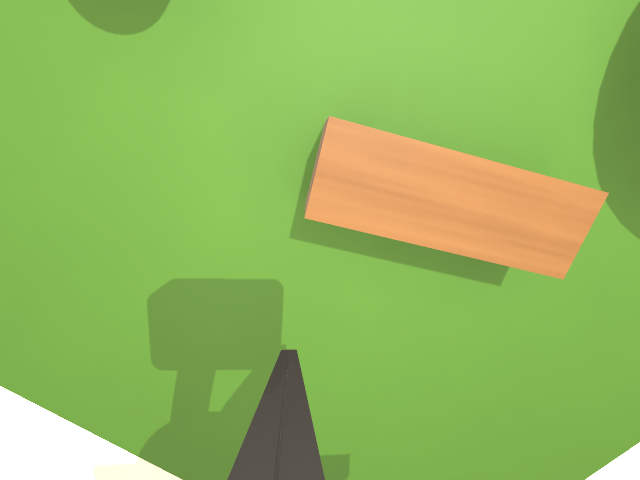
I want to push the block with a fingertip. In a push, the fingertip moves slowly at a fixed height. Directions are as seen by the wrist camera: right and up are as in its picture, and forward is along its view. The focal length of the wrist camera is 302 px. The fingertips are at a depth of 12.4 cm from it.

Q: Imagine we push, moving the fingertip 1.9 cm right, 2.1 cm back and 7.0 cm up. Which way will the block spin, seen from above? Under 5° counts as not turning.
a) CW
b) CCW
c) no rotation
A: a
